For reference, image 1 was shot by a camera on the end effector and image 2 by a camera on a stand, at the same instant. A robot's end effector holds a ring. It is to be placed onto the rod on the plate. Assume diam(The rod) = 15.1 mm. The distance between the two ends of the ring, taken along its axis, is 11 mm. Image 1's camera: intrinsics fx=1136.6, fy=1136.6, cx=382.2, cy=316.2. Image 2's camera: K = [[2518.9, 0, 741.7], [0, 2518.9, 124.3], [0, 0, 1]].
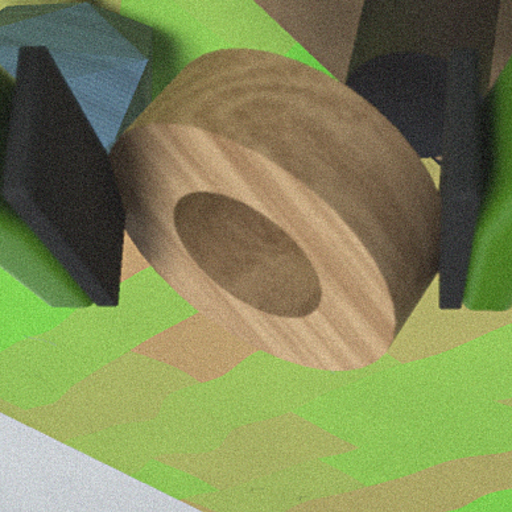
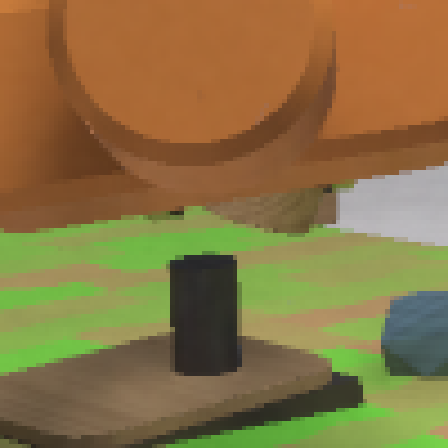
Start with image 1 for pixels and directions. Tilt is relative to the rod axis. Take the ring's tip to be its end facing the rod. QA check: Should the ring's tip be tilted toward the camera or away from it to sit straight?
The tip should be tilted 4° away from the camera.
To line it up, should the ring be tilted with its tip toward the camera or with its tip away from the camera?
Tilt it 4° with its tip away from the camera.
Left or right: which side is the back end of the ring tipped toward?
Left
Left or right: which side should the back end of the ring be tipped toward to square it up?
Right
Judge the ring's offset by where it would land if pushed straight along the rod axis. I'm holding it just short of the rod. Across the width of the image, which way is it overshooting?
To the left.
